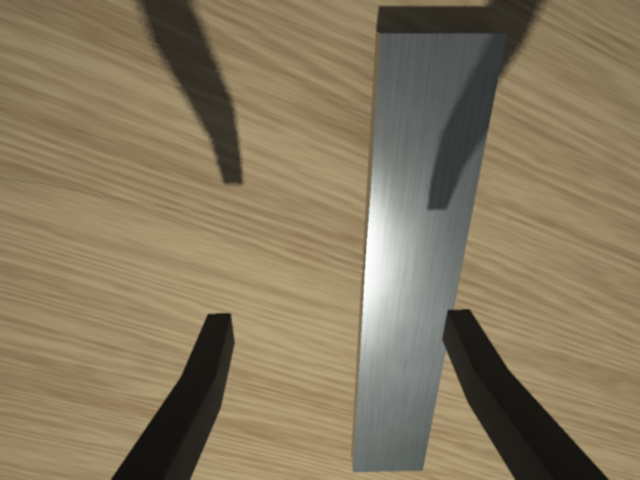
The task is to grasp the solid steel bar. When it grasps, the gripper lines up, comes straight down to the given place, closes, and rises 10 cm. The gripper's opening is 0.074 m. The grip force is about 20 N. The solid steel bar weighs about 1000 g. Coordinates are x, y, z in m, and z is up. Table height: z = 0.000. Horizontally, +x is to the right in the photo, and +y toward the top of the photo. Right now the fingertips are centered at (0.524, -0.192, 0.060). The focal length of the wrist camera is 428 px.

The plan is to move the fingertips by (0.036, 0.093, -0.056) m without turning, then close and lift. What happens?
It swings in the fingers, since they grip too far from its center of mass.

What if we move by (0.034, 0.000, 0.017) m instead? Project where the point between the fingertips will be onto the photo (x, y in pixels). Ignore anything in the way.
(451, 360)

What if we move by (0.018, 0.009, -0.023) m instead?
(381, 270)
